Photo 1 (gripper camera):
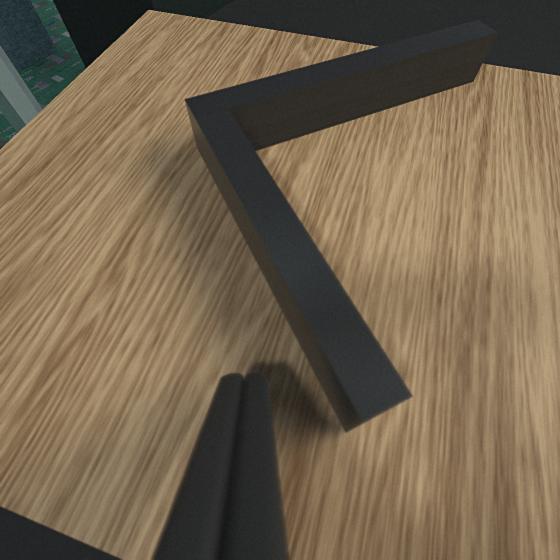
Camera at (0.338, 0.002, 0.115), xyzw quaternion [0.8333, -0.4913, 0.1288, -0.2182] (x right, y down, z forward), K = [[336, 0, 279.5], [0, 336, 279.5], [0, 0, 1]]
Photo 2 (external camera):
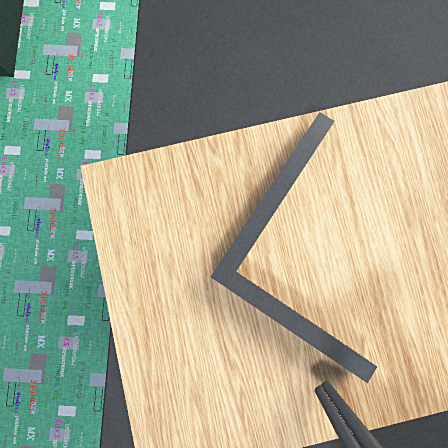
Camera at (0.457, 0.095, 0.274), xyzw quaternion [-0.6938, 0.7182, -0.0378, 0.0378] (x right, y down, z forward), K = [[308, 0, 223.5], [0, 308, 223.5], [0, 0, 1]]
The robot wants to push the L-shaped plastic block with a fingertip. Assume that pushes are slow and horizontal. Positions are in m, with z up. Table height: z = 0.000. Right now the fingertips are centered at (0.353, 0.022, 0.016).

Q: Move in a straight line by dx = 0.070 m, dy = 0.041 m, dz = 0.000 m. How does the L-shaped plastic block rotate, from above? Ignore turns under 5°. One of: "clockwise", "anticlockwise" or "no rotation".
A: no rotation

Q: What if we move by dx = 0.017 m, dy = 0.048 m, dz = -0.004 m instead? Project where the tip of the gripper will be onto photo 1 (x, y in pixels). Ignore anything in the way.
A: (155, 274)
